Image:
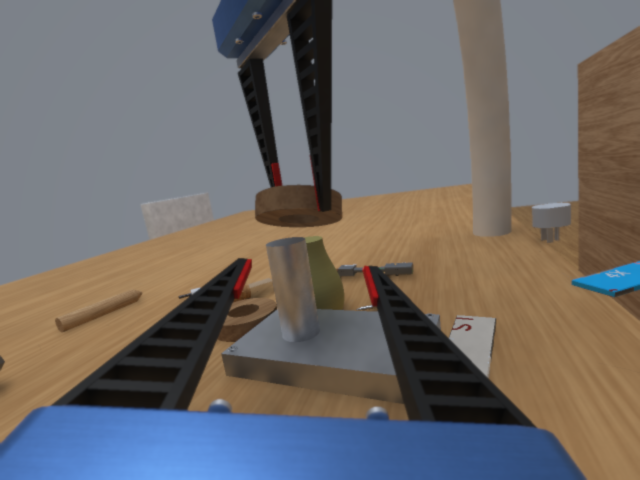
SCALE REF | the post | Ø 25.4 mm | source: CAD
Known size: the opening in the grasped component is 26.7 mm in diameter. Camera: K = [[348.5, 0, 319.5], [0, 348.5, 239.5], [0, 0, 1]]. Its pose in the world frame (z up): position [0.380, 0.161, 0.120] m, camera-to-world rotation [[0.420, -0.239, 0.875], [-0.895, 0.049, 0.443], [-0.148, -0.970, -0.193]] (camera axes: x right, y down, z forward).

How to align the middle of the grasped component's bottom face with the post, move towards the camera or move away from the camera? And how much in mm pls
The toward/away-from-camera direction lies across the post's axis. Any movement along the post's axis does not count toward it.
Hard to tell from this view: somewhere between 12.0 mm towards and 3.0 mm away. A closer look or another angle would help.

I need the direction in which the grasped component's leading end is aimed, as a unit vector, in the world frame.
[-0.36, -0.04, -0.93]

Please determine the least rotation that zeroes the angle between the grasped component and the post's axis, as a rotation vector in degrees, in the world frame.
[2, -21, 0]

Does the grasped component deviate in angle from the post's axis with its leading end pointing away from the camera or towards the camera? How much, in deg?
20° towards

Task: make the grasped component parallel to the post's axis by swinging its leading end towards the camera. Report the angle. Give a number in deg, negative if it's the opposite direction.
-20

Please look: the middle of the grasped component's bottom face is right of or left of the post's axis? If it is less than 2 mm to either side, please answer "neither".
right

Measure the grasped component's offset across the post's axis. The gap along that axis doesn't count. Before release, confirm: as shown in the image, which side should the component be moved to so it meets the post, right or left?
Left

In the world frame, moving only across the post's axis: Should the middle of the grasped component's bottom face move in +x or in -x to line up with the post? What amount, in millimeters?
9.8 mm -x

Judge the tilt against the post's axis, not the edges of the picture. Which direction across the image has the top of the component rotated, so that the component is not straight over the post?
Right

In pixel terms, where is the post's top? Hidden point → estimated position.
[285, 241]

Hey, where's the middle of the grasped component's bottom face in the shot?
[299, 219]

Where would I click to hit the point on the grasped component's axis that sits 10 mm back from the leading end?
[298, 204]

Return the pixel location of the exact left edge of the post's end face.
[265, 244]

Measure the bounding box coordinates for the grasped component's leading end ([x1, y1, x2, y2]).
[255, 208, 342, 227]

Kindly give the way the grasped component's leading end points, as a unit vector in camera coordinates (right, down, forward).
[0.02, 0.99, -0.16]

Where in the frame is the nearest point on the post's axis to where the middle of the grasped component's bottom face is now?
[282, 222]

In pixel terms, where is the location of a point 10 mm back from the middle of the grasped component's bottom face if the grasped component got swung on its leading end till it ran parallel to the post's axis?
[296, 203]

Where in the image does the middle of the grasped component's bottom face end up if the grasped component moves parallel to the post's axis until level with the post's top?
[302, 237]

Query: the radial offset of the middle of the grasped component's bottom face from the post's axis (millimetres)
11.9

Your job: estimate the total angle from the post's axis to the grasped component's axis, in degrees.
21
